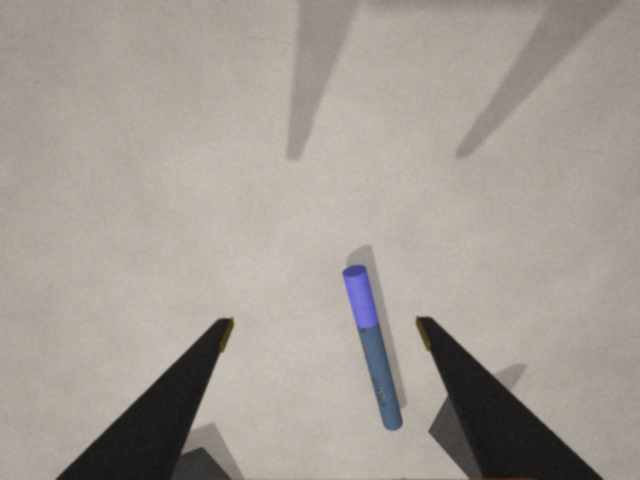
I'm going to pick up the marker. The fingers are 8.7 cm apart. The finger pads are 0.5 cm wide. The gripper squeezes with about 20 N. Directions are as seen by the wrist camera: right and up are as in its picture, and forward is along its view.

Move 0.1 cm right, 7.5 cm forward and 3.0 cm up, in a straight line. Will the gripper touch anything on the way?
Yes

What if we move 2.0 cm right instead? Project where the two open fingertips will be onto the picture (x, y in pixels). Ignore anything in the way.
[275, 321] and [456, 319]

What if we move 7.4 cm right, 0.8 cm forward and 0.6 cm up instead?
[385, 305] and [558, 304]
